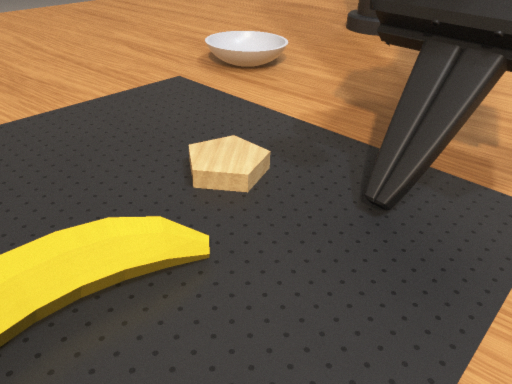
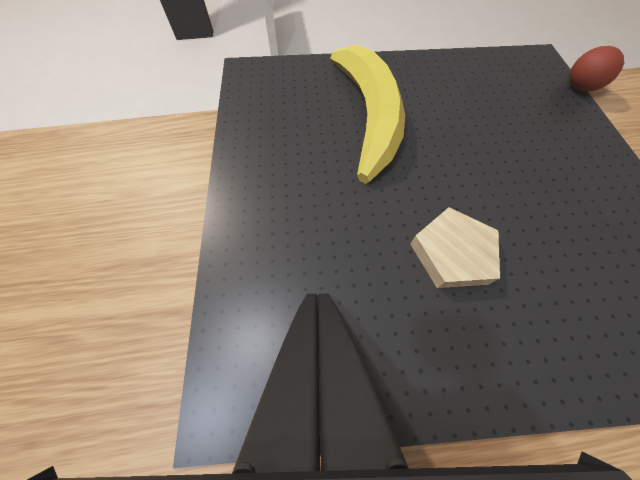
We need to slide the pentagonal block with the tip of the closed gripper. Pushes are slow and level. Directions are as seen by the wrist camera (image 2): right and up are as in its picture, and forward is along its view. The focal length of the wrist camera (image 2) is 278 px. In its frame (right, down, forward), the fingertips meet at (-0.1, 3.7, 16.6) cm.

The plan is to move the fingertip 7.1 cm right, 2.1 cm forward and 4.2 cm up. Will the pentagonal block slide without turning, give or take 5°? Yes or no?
No
